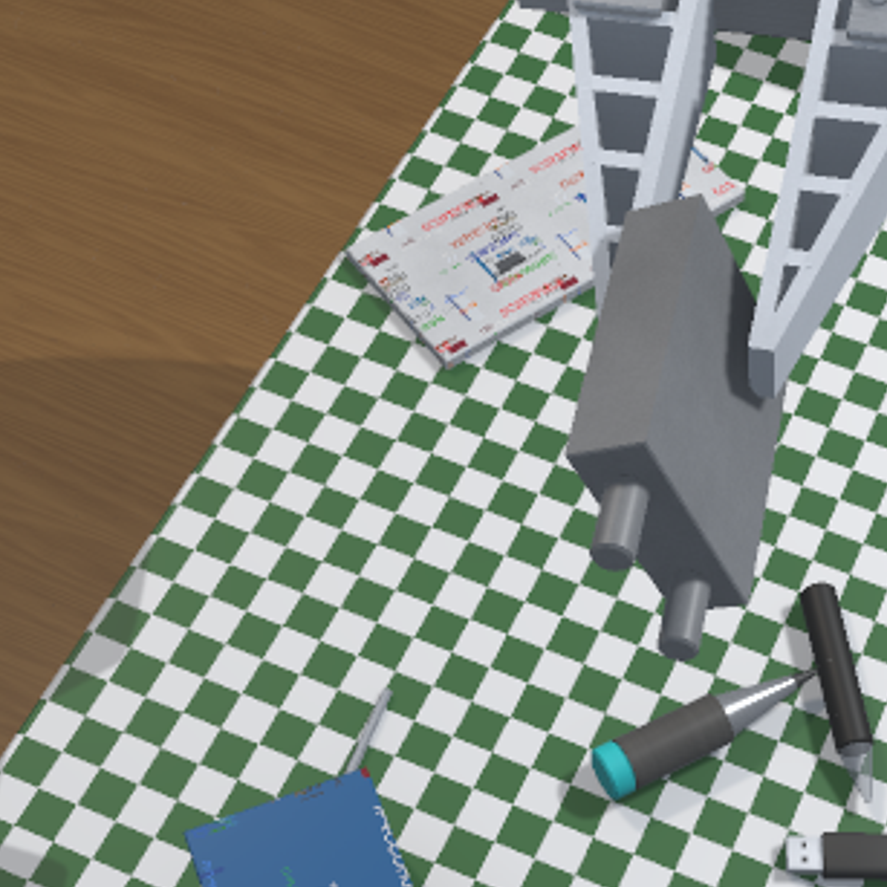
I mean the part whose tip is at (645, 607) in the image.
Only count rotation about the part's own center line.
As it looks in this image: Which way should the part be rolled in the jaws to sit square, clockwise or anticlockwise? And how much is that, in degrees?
Clockwise, 22.7°
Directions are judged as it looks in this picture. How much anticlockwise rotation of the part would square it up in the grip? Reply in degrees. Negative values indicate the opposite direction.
-22.7
